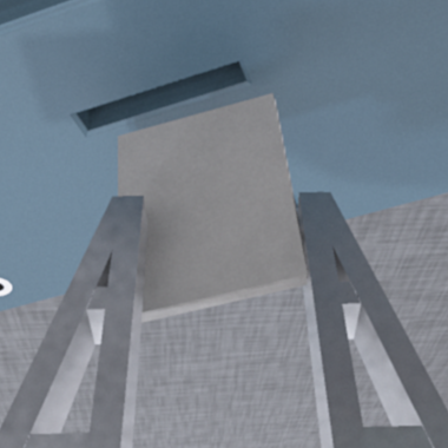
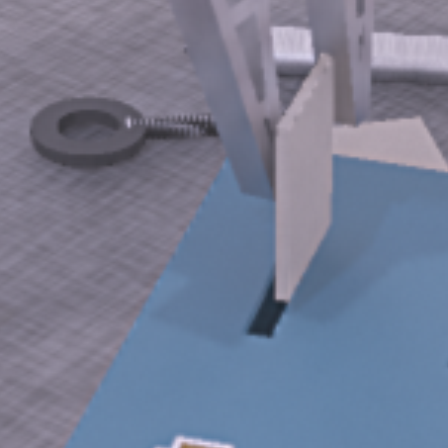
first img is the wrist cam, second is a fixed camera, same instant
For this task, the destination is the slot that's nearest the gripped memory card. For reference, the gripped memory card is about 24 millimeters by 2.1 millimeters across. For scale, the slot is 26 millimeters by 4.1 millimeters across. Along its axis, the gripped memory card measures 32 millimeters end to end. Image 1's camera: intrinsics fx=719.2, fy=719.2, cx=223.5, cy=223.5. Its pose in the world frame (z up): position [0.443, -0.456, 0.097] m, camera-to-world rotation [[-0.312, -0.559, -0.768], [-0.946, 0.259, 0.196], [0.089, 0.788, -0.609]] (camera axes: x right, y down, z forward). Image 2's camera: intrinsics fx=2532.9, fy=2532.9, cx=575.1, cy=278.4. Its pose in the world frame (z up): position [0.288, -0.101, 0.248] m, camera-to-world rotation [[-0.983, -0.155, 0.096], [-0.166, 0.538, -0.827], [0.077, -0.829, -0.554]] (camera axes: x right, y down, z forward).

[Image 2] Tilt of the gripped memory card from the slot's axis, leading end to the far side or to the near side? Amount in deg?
0.1° to the near side
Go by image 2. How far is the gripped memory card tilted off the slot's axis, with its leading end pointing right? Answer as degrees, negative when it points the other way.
0.3
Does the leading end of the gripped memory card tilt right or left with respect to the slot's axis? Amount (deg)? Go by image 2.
0.3° right
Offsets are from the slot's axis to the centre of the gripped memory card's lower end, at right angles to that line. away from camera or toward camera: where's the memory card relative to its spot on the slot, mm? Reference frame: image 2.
away from camera, 3.6 mm
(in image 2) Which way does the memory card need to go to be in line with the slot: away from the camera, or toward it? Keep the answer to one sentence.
It needs to go toward the camera.
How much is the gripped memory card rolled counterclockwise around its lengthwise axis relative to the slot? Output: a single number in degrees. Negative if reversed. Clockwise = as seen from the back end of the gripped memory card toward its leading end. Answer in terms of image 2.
-2.1
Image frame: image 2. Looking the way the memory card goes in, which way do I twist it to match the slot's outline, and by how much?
Counterclockwise, 2.1°
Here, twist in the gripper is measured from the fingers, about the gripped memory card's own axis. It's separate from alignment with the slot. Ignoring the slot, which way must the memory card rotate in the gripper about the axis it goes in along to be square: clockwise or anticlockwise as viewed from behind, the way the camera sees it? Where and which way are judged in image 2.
clockwise
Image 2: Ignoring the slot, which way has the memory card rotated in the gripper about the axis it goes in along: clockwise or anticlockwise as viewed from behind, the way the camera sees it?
anticlockwise
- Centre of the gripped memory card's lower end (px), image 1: [196, 118]
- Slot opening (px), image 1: [160, 100]
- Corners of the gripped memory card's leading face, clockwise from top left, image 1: [117, 135], [272, 92], [275, 102], [123, 144]
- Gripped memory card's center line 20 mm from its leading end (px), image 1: [205, 224]
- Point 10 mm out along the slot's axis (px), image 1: [163, 148]
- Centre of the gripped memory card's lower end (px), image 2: [303, 261]
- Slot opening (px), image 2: [279, 288]
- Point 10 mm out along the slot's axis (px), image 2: [280, 237]
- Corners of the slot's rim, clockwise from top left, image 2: [288, 244], [312, 248], [270, 335], [245, 331]
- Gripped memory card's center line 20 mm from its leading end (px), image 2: [305, 155]
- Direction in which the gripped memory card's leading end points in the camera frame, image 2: [-0.07, 0.83, 0.55]
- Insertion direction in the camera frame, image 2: [-0.08, 0.83, 0.55]
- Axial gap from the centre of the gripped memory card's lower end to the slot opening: 3.1 mm
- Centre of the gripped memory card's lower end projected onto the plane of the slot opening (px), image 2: [303, 277]
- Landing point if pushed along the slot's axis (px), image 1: [194, 104]
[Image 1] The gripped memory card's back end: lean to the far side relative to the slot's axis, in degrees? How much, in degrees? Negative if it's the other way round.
-0.3
